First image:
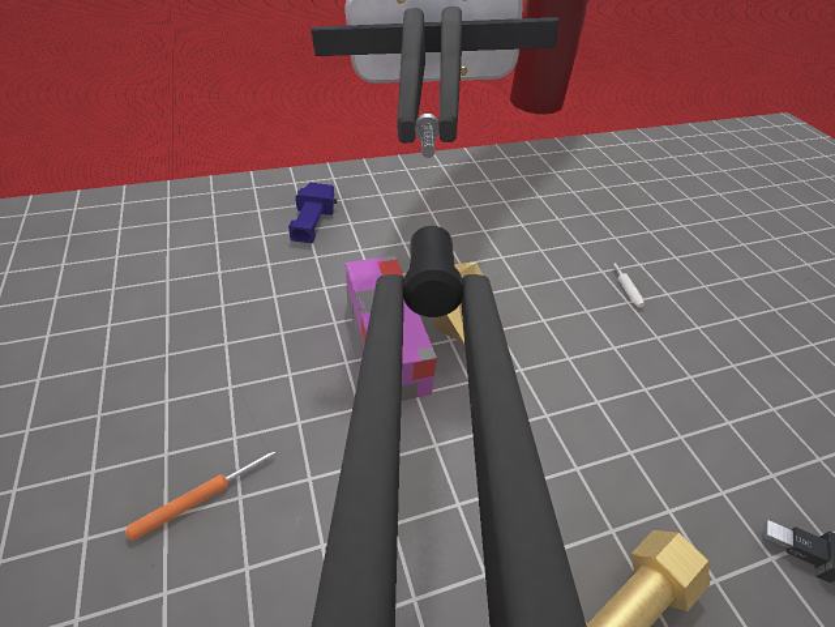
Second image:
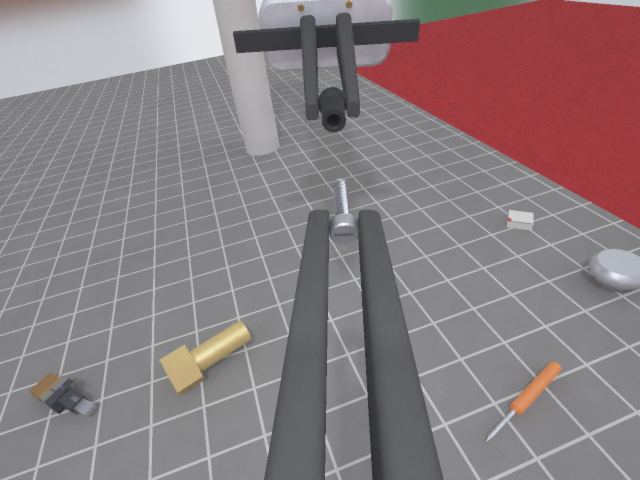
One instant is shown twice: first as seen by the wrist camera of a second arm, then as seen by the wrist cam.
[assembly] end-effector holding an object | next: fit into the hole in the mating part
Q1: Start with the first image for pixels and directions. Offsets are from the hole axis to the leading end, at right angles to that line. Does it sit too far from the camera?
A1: No.
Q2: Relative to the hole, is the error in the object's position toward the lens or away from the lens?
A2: Toward the lens
